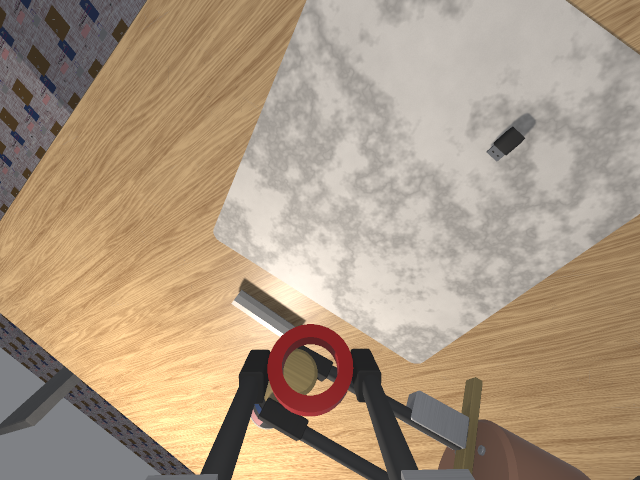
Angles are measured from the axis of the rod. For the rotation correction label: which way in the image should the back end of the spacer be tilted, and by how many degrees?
Right, 12°
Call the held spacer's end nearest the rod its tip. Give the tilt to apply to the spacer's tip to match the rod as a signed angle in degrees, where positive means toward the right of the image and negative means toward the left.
-12°
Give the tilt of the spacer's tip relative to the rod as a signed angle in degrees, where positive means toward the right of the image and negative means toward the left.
+12°
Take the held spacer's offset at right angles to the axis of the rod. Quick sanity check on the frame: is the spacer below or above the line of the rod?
Below
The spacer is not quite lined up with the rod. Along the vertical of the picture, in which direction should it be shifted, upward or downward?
Upward
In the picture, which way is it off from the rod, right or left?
right
